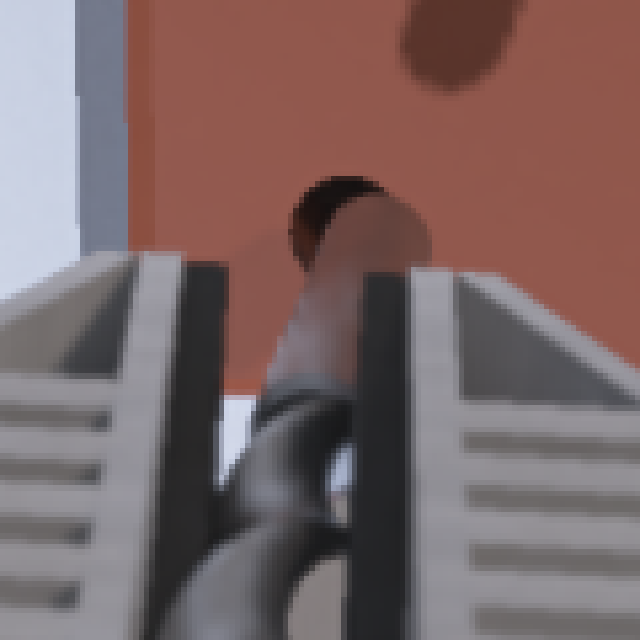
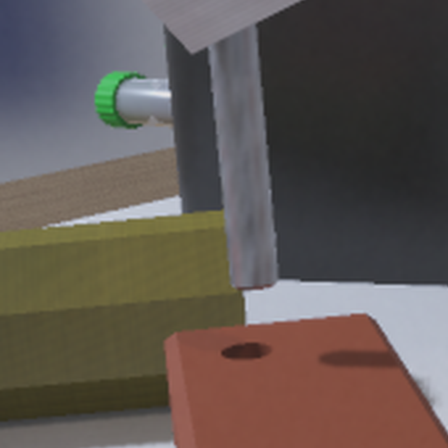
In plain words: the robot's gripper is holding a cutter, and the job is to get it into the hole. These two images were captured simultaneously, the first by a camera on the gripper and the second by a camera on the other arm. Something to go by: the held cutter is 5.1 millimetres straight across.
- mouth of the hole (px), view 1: [346, 231]
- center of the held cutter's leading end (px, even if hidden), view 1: [378, 245]
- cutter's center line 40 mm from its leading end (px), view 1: [273, 553]
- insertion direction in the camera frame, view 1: [0.00, -0.04, 1.00]
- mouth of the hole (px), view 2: [247, 351]
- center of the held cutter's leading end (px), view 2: [255, 286]
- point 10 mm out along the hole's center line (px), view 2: [239, 262]
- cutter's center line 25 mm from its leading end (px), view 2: [233, 51]
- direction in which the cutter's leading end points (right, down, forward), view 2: [0.10, 0.99, 0.12]
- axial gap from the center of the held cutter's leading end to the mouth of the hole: 7.6 mm
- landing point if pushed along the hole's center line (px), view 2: [261, 354]
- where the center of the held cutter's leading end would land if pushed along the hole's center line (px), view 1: [377, 204]
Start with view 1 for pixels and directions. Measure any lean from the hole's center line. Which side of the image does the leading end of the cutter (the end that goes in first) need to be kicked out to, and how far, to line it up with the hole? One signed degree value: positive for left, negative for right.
6°
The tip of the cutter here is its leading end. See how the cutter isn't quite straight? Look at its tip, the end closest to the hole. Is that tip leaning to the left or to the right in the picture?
Right
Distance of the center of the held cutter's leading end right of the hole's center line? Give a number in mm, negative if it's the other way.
+1.5
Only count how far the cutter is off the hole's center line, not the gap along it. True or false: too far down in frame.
False
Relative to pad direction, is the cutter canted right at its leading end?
yes
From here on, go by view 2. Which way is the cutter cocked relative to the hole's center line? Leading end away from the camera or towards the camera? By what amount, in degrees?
towards, 6°
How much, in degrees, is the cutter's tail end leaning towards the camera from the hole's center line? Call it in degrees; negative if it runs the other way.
-6
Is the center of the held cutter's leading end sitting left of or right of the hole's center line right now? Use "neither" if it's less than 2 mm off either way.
neither
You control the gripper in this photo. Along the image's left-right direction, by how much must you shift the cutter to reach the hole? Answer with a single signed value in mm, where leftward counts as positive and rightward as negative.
+1.5 mm
